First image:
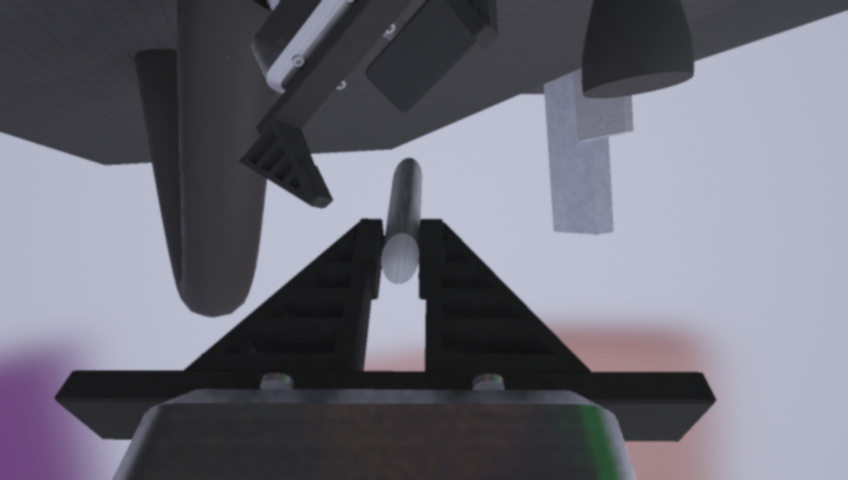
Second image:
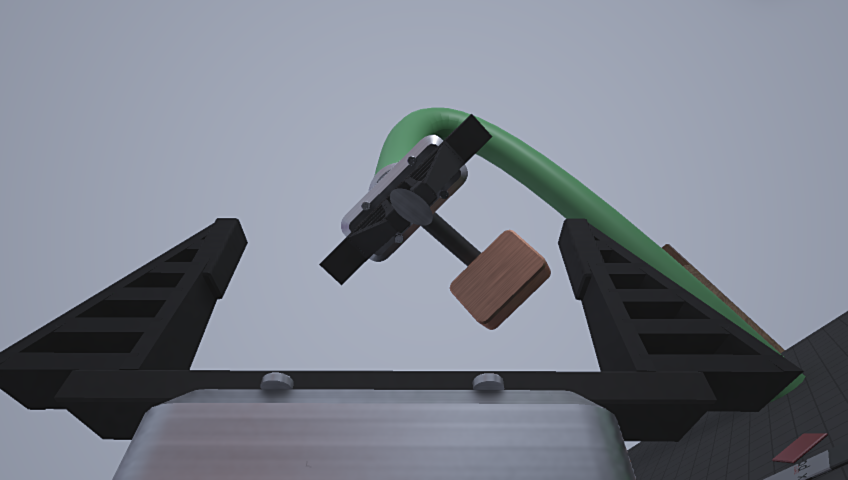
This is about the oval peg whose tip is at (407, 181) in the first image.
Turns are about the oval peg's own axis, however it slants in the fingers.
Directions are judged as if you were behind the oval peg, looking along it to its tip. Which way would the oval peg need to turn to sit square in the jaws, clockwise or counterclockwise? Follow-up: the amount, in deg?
8° counterclockwise
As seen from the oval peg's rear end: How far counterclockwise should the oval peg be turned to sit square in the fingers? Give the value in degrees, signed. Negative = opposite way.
8
